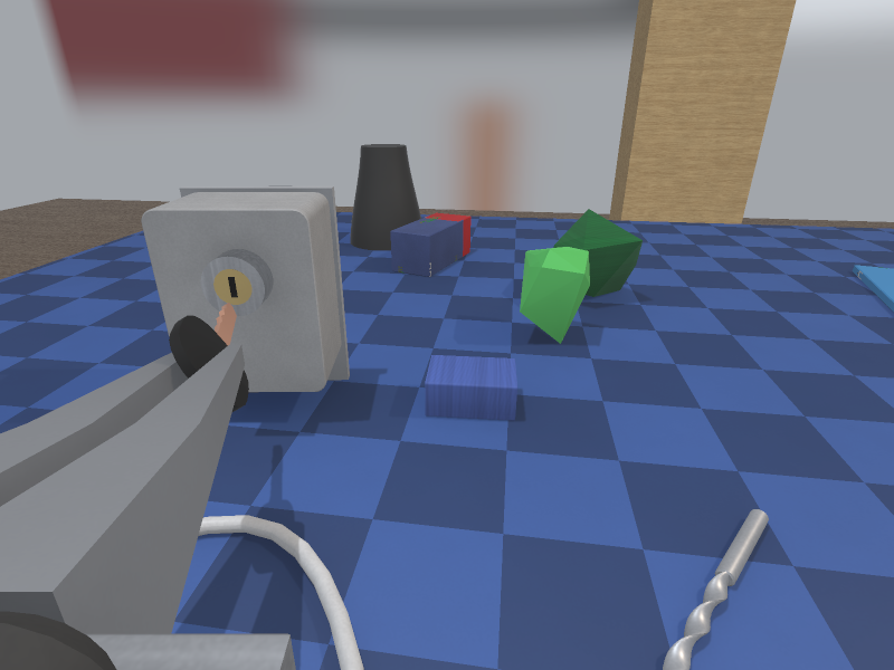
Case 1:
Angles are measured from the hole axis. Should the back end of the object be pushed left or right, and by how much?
Left, 15°
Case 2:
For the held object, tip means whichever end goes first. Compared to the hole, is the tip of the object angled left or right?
Left.
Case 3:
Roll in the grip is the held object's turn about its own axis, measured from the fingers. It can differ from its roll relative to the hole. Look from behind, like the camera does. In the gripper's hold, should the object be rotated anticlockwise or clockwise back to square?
It should be rotated clockwise by 28 degrees.
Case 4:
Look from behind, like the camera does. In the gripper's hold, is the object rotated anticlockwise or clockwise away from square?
It's rotated anticlockwise by 28 degrees.
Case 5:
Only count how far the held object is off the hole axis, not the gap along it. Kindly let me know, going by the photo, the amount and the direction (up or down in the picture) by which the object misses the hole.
Down, 5 mm
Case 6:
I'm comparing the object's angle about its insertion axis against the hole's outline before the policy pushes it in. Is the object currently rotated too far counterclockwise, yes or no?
Yes.
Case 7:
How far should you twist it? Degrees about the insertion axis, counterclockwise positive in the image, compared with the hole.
-28
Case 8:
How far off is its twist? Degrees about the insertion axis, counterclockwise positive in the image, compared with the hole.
+28
